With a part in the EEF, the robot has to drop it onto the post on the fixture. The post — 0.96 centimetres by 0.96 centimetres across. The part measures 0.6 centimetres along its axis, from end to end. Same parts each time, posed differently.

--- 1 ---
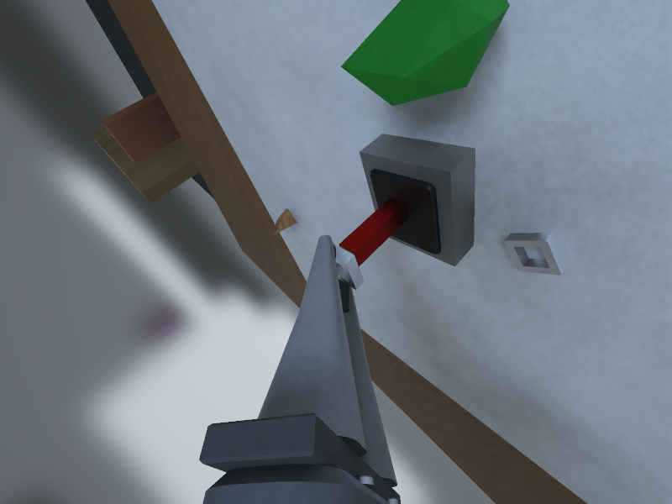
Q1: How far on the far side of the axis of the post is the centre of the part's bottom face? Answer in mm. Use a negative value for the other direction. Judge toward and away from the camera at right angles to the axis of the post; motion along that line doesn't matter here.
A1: -0.7

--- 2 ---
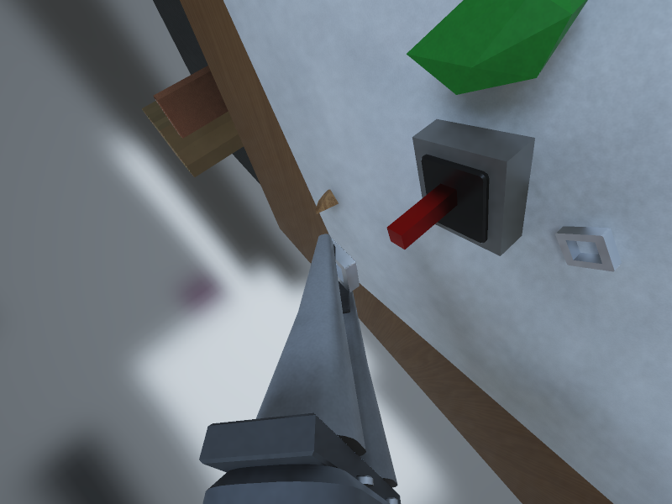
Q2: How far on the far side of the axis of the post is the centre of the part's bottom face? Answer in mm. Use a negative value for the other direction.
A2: -2.3

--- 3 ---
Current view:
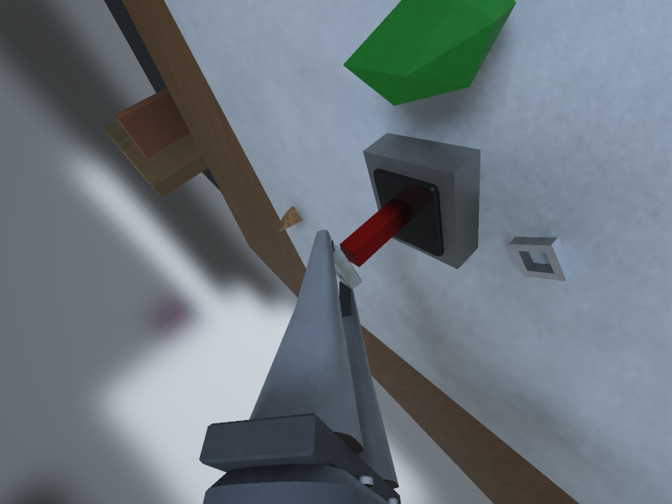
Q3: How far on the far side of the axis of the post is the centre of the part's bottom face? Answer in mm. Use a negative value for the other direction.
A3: -0.3

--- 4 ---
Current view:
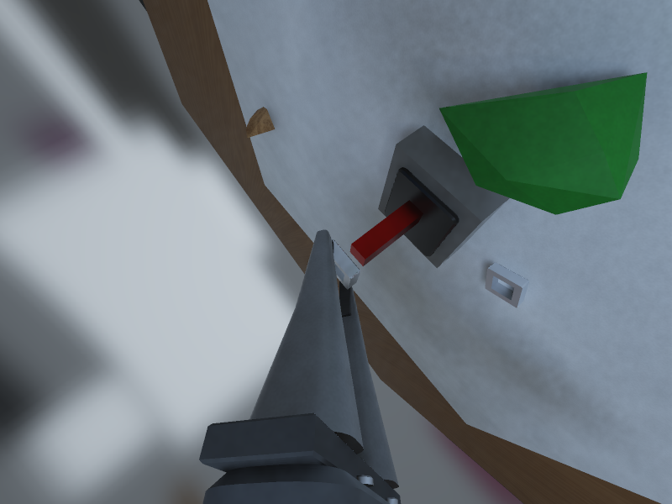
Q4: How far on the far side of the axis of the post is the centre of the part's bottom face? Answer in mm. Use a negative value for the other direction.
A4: -4.3

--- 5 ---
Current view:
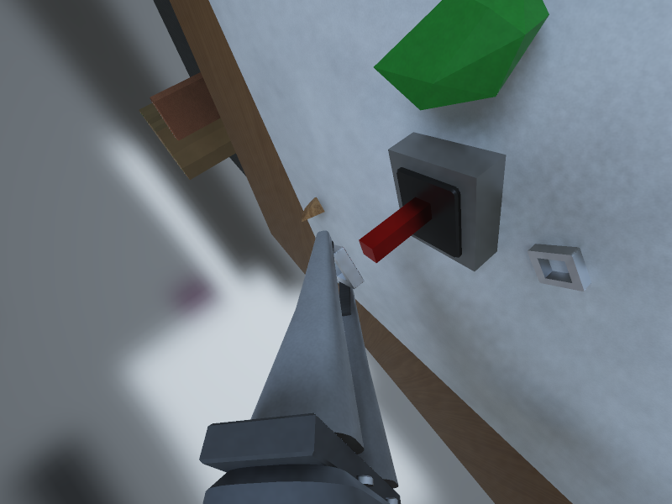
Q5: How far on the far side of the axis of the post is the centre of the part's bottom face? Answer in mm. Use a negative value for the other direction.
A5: -2.7

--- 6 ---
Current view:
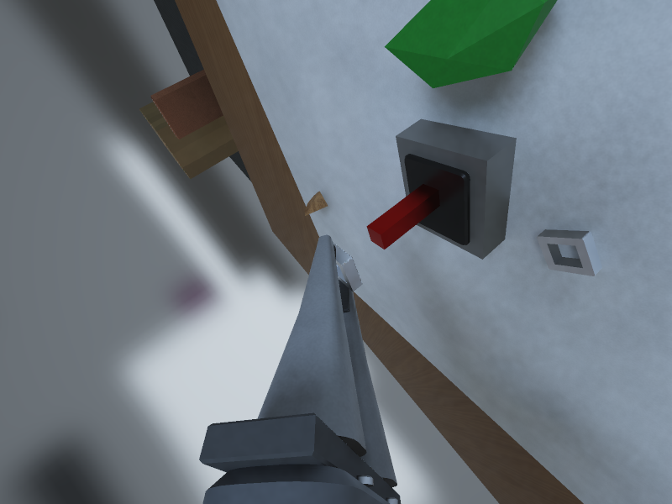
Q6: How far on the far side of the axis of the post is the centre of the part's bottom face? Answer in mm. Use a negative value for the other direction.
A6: 0.0

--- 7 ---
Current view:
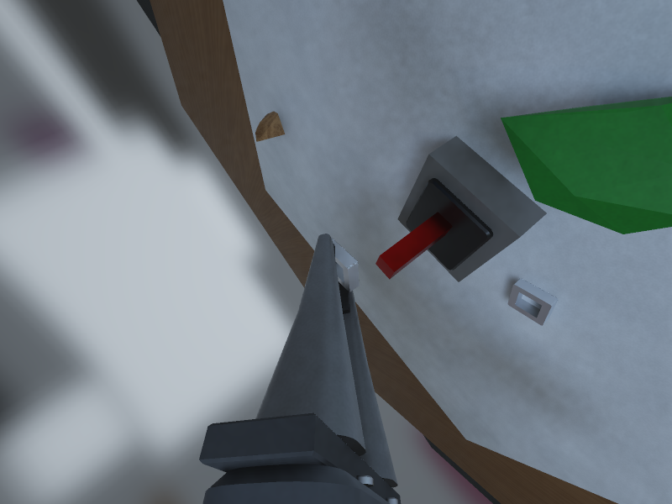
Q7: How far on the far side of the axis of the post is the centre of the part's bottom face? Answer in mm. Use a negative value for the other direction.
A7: +3.0

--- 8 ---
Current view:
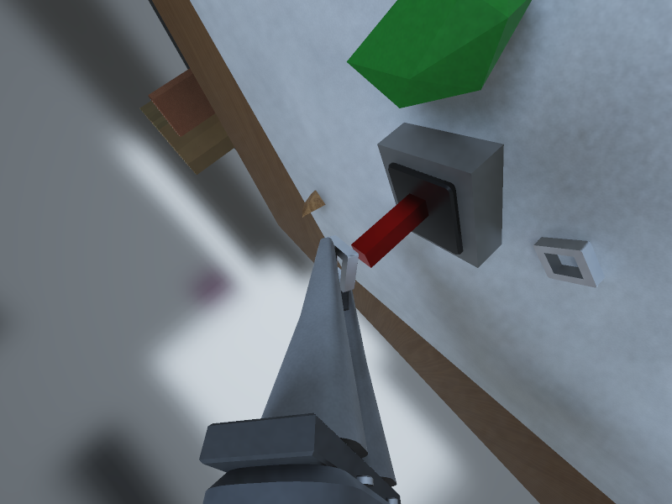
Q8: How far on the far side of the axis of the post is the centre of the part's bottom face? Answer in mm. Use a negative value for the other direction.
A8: +2.7
